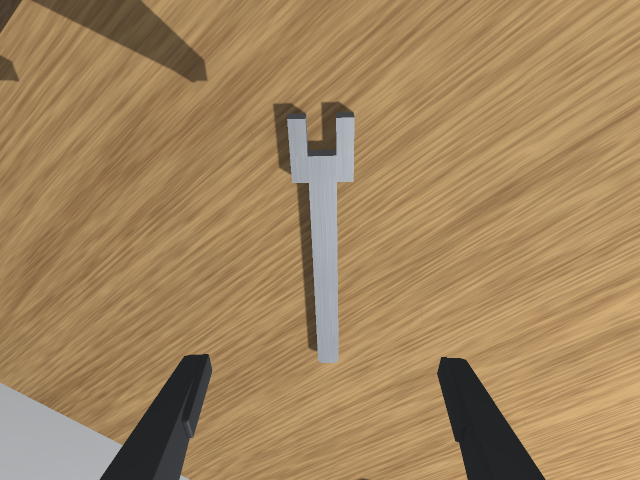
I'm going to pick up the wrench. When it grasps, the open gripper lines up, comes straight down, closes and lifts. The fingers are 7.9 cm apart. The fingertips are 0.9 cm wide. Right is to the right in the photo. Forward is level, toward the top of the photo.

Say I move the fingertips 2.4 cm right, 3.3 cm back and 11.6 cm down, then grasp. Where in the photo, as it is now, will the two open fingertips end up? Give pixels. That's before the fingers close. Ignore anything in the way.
(300, 249) and (426, 250)

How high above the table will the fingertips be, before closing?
0.3 cm

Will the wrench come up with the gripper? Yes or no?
Yes
